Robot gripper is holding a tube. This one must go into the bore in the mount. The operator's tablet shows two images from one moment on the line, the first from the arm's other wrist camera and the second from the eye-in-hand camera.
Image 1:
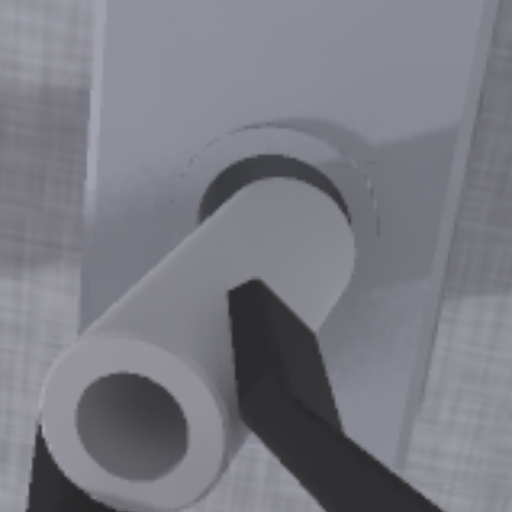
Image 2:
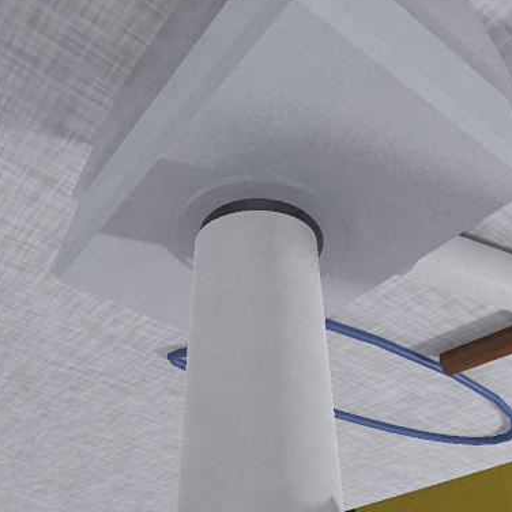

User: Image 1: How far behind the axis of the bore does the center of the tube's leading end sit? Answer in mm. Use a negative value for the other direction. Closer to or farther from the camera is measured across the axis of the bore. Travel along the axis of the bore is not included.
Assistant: 1.2
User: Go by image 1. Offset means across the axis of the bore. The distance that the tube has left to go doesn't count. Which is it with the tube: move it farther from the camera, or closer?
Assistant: Move it closer to the camera, 1.2 mm.
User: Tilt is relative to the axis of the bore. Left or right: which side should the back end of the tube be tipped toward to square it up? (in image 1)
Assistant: Right
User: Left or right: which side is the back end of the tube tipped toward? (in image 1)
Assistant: Left
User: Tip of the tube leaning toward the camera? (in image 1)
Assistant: No
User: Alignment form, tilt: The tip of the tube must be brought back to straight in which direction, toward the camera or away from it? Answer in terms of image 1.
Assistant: The tip must be brought back 2.6° toward the camera.
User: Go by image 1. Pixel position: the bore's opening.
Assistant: (274, 228)
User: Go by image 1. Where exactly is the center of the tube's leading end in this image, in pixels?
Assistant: (283, 248)
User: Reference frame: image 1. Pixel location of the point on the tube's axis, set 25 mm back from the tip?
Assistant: (232, 309)
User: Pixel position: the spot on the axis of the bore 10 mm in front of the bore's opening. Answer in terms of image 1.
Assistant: (264, 256)
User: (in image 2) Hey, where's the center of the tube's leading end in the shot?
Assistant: (256, 246)
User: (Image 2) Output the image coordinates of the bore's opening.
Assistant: (260, 242)
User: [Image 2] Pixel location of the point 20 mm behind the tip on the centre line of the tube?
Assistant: (257, 363)
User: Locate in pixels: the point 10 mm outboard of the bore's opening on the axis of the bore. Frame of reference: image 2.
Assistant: (257, 289)
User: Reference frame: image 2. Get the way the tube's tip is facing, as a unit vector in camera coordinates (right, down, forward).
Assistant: [-0.03, -0.78, 0.63]
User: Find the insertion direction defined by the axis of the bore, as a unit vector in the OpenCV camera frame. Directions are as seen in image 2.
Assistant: [0.04, -0.68, 0.73]
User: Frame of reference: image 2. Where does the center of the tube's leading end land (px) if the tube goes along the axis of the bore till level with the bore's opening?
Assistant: (257, 233)
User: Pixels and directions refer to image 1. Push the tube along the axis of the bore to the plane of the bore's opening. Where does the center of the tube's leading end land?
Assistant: (286, 241)
